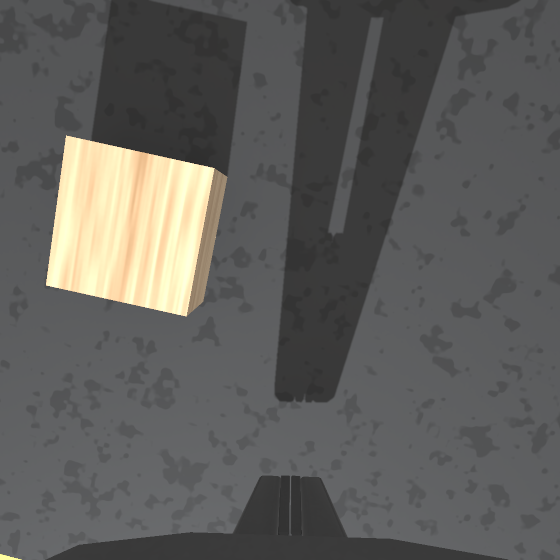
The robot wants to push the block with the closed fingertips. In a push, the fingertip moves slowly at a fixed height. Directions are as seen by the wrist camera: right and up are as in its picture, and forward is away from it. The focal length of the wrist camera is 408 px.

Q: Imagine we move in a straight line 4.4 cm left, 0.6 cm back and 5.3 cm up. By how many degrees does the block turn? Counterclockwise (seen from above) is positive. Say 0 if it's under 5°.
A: -24

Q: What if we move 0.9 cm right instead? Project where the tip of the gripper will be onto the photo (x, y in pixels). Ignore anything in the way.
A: [336, 483]

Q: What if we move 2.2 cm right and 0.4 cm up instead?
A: [397, 462]
